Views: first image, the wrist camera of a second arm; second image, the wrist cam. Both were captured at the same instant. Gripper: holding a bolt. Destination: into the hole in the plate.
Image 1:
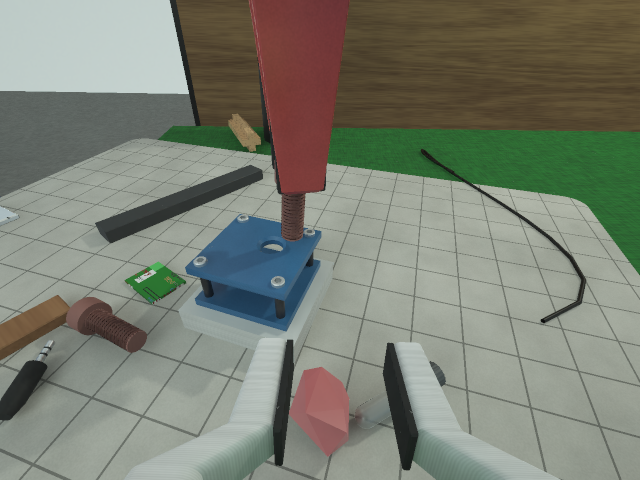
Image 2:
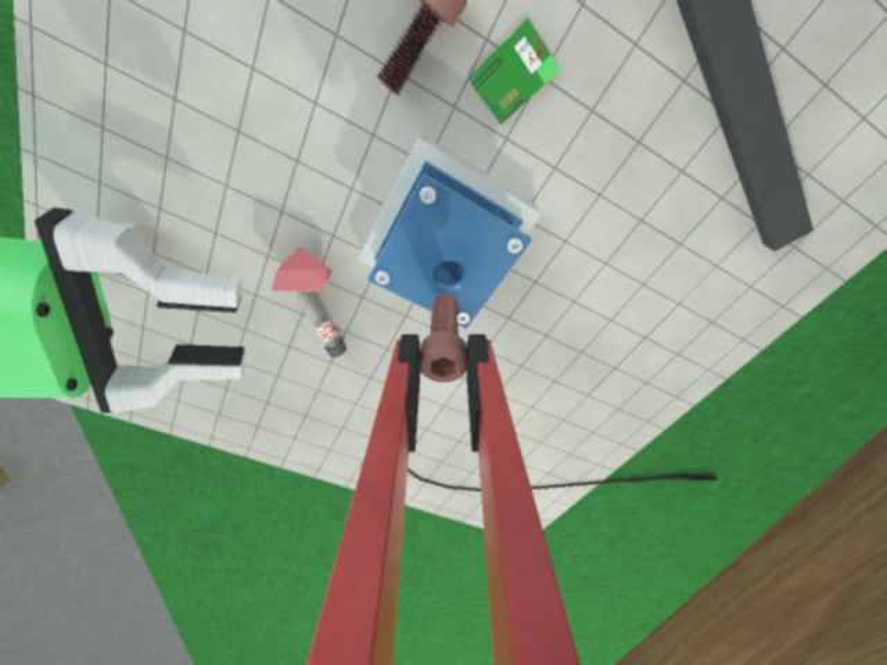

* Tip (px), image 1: (292, 235)
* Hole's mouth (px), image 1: (271, 244)
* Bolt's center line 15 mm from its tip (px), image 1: (293, 211)
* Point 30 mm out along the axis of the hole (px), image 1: (267, 196)
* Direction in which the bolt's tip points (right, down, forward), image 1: [-0.08, 0.79, 0.61]
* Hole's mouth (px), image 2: (450, 275)
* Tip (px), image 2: (445, 303)
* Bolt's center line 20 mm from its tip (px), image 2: (444, 330)
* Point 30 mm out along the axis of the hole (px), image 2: (451, 309)
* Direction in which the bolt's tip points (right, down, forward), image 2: [0.02, -0.62, 0.79]
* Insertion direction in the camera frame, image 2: [0.00, -0.57, 0.82]
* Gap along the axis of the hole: 0.67 cm
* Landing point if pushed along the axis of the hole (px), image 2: (445, 296)
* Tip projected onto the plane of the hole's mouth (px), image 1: (292, 245)
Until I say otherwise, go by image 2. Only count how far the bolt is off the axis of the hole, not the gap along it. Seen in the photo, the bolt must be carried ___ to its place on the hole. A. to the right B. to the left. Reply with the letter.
A
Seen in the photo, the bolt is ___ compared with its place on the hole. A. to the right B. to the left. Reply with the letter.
B
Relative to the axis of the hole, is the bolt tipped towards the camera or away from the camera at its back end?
Away
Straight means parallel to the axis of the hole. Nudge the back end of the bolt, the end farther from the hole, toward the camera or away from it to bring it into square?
Toward the camera
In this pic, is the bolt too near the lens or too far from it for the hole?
Too far
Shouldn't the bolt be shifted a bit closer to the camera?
Yes
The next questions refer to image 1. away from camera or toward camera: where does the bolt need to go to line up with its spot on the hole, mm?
away from camera, 1.7 mm
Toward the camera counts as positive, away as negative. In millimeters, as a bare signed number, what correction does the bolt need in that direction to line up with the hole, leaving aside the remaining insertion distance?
-1.7
